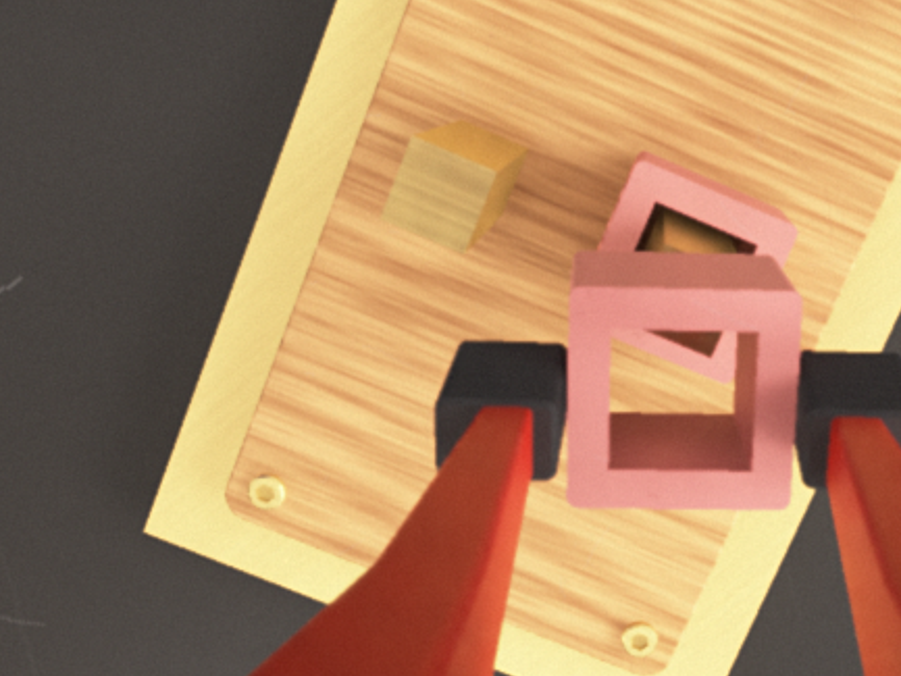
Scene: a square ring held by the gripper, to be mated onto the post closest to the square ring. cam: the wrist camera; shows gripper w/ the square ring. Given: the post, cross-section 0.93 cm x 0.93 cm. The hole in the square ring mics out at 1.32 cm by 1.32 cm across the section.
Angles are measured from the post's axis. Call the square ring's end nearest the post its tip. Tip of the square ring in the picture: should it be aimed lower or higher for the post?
lower

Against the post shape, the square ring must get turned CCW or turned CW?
CW

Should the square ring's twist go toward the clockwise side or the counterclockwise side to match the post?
clockwise

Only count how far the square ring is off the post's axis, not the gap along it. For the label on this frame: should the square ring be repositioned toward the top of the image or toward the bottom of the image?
Top

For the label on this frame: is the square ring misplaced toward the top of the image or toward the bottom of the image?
Bottom

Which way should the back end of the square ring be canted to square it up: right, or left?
It should be canted left.

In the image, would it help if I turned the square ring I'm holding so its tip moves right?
Yes

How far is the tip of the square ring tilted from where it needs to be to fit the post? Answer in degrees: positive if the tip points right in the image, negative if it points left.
-2°

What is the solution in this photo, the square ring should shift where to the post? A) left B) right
B

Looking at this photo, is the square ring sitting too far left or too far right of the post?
It's sitting too far left.

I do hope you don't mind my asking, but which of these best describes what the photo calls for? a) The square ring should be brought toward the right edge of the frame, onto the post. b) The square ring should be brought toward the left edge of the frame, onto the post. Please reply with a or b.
a
